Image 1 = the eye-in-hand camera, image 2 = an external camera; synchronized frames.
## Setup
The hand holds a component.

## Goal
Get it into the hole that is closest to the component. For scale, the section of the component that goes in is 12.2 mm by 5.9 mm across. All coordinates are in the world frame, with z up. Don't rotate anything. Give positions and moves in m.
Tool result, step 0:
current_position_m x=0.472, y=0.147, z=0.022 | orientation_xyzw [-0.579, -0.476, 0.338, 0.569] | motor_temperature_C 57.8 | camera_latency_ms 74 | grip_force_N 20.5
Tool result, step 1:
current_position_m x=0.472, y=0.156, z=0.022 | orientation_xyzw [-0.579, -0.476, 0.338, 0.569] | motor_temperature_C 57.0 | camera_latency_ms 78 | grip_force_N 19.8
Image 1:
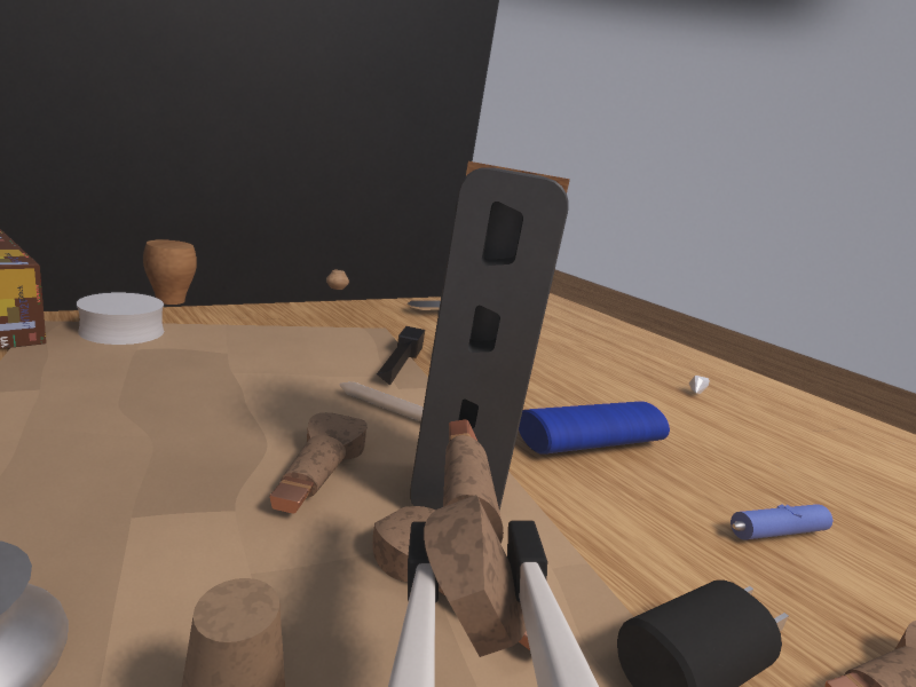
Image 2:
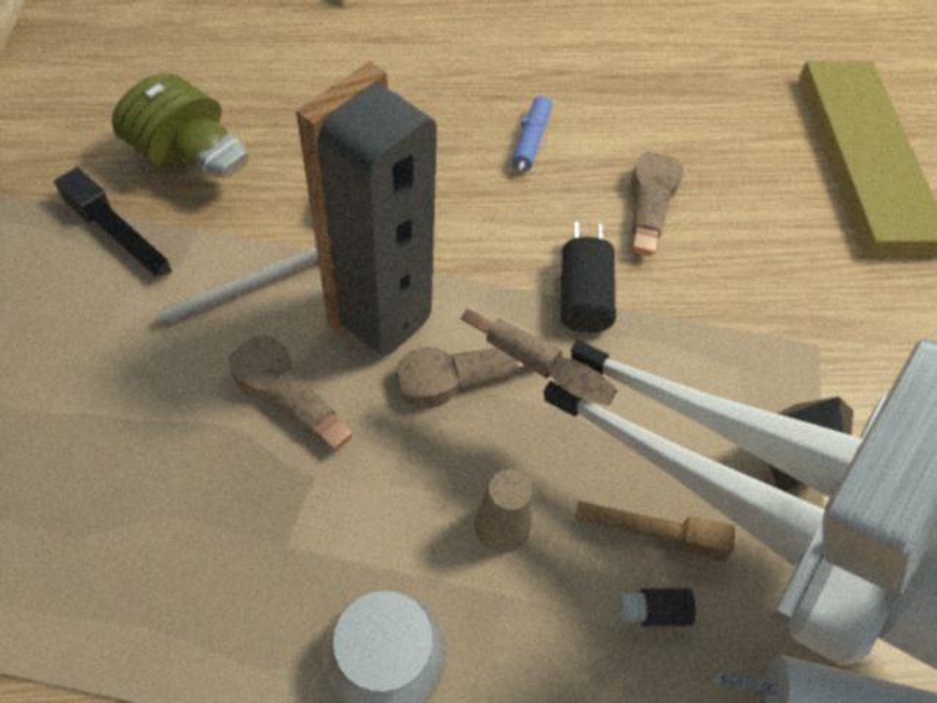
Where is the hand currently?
x=0.472, y=0.156, z=0.022
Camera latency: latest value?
78 ms
